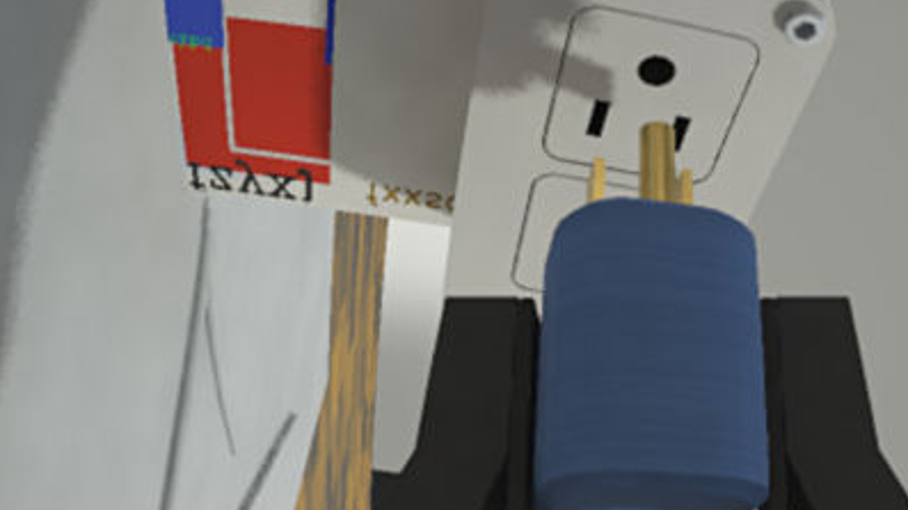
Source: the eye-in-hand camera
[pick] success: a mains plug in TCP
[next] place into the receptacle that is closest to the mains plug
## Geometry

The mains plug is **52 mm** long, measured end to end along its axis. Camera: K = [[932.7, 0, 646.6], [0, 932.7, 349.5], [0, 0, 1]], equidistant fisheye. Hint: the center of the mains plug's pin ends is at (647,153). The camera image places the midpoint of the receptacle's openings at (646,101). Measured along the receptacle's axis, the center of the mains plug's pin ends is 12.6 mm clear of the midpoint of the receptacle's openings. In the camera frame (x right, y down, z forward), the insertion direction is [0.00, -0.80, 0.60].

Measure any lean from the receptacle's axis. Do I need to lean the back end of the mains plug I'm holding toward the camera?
Yes.
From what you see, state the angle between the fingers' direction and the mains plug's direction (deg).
0
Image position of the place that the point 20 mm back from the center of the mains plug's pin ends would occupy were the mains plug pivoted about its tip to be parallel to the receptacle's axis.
(647,258)
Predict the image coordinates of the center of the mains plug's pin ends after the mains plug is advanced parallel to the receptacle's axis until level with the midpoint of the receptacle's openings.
(646,99)
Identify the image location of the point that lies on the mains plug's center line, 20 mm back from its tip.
(647,278)
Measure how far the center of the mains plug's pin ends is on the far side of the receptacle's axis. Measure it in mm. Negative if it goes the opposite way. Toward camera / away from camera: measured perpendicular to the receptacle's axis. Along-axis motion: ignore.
-0.4
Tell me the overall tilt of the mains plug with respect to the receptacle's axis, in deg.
13
